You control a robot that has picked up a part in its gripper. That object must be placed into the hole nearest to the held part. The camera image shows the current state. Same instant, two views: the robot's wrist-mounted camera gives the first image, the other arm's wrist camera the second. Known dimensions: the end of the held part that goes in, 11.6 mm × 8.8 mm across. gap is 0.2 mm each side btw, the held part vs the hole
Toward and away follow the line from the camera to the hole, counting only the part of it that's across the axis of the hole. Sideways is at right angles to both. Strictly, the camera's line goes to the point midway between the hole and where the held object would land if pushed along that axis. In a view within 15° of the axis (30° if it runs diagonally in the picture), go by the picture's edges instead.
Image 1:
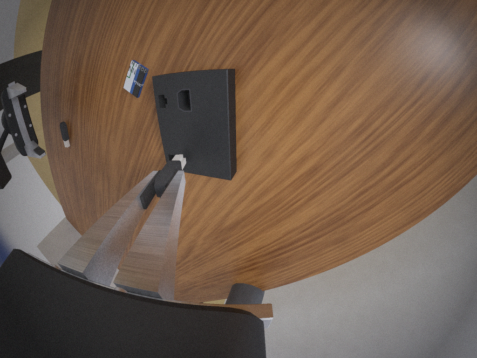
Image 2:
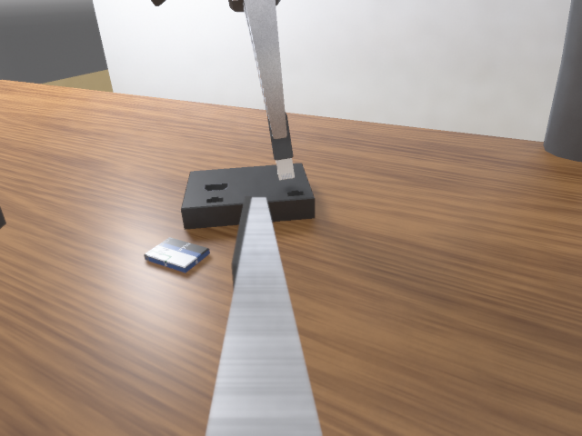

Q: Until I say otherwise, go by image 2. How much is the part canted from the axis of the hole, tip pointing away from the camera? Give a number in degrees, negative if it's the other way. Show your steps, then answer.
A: If it were straight, the part would be seen about 67° from end-on
It's seen about 84° from end-on
Its rear end leans 84 - 67 = 17° farther from the camera, so its tip points closer to the camera
So: -17

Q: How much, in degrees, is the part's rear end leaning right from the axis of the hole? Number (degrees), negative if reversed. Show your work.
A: Tip at [286, 178]
20 mm back along its center line: [282, 151]
If it were straight, that would be at [285, 153]
The difference has a component of 3.0 px left
At about 1.37 px/mm, that's 3.0 / 1.37 = 2.2 mm
Its rear end leans asin(2.2 / 20) = 6° that way, so its tip points right
So: -6

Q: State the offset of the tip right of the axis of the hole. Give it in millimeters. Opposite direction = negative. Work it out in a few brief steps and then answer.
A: Tip at [286, 178], hole at [295, 193]
Gap along the axis ≈ 6.0 mm
Pushed straight in, it lands at [287, 186]
Its miss has a component of 8.3 px left
Scale that way ≈ 1.36 px/mm
Offset = 8.3 / 1.36 = 6.1 mm
So: -6.1

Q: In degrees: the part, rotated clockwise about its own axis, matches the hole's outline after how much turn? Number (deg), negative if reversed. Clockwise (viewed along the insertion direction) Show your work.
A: Across its tip, its midline runs from [279, 179] to [294, 177]
Matched to the hole, that would run from [279, 179] to [294, 177]
So it's rolled about 0°
So: 0

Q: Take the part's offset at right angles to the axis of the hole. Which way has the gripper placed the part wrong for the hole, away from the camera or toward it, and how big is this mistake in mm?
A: Away from the camera, 14.3 mm.

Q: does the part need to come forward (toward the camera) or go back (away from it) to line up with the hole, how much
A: forward, 14.3 mm
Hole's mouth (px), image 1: [171, 160]
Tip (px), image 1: [180, 160]
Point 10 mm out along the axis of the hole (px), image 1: [166, 165]
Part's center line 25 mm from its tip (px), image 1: [171, 173]
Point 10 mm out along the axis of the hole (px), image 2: [295, 181]
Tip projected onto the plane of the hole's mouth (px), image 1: [183, 157]

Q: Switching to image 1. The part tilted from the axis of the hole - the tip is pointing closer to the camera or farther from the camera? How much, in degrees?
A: 17° farther

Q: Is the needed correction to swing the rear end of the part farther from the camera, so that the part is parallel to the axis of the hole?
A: Yes
